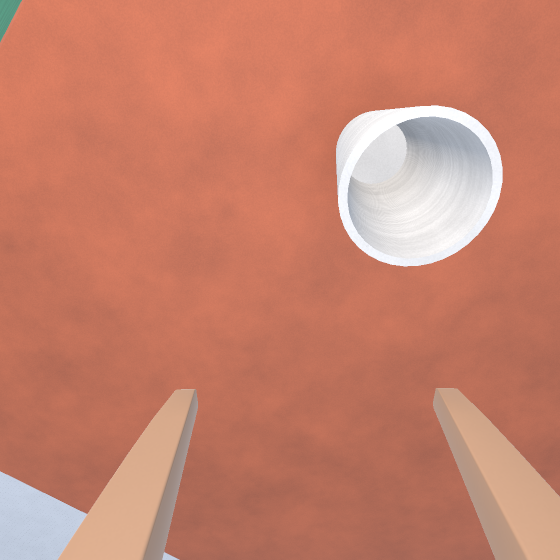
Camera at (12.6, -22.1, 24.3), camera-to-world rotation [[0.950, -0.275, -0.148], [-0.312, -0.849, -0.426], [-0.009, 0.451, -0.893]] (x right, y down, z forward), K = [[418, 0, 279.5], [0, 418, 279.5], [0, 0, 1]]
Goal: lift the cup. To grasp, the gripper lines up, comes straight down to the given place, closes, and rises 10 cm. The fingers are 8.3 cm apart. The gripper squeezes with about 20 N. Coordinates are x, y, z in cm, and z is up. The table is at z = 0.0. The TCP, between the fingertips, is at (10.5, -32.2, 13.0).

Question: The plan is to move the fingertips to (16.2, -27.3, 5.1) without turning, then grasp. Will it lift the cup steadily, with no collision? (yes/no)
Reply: yes
